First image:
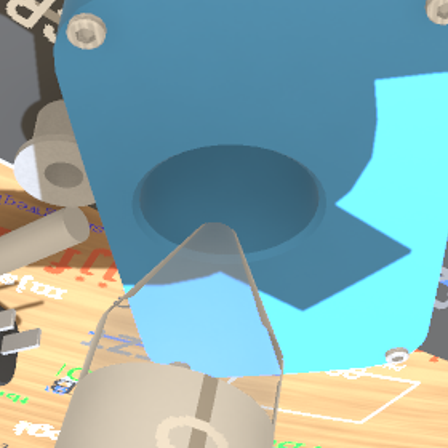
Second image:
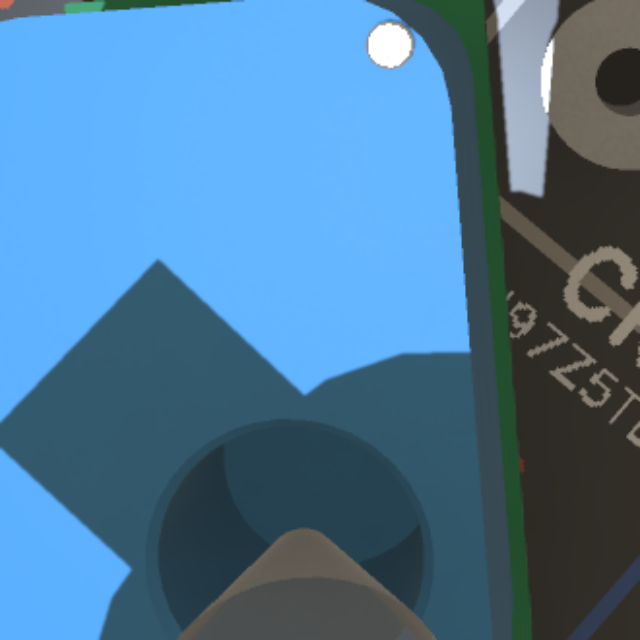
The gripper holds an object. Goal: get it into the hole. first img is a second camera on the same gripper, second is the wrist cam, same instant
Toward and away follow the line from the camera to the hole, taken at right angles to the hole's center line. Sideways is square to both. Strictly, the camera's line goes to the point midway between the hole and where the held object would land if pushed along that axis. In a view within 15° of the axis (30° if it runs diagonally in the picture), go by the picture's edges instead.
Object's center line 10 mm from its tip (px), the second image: (301, 620)
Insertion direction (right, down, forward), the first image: [-0.02, -0.63, 0.78]
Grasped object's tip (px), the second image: (301, 557)
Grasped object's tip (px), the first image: (216, 237)
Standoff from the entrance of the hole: 4 mm
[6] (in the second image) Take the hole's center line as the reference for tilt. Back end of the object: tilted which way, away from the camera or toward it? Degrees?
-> Away from the camera, 5°
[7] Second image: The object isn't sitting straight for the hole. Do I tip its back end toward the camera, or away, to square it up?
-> Toward
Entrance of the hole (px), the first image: (229, 209)
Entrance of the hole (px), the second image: (289, 562)
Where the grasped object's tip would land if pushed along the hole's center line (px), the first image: (216, 218)
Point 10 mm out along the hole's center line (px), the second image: (269, 608)
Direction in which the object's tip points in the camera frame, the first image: [0.14, -0.49, 0.86]
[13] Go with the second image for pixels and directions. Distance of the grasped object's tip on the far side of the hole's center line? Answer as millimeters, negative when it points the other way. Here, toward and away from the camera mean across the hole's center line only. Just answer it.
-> -3
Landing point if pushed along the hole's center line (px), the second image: (308, 541)
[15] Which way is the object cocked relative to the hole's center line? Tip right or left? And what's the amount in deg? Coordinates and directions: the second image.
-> 12 degrees left
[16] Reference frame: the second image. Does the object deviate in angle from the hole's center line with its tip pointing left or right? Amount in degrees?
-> 12 degrees left
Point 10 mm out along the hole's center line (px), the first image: (230, 264)
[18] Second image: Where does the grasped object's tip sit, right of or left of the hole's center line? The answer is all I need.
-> Right
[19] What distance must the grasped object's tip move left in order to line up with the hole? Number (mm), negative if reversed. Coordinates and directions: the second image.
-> 1
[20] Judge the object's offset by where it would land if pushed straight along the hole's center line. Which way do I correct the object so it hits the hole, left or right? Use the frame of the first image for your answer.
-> right
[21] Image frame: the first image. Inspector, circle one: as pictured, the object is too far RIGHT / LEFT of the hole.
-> Left
